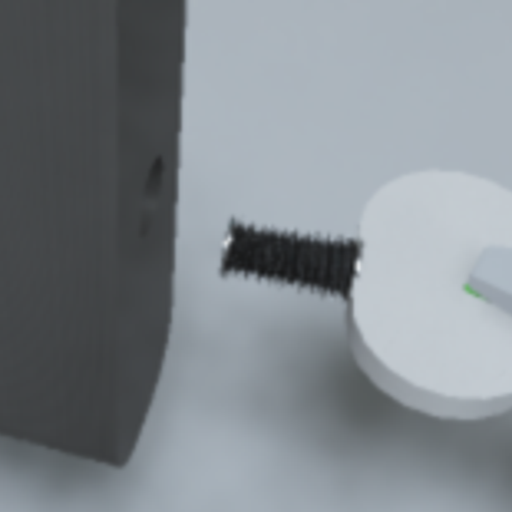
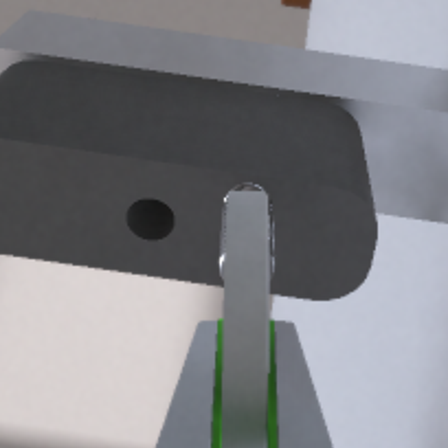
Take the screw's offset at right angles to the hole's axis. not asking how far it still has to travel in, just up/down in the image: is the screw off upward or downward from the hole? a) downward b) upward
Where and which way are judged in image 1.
a
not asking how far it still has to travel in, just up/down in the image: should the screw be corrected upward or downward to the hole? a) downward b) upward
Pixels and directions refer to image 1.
b
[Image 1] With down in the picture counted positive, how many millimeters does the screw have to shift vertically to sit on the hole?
-4.7 mm
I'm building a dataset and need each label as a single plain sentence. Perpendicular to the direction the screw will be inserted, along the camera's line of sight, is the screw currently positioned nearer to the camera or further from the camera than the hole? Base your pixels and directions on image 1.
It is positioned further from the camera.
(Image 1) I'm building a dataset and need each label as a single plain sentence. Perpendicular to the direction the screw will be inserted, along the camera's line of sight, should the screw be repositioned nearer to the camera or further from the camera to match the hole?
It should be repositioned nearer to the camera.
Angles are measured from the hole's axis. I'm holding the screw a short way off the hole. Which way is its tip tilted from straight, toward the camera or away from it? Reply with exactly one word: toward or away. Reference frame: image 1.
toward
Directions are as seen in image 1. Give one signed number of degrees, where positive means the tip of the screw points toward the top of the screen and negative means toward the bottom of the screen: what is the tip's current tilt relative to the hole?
-1.9
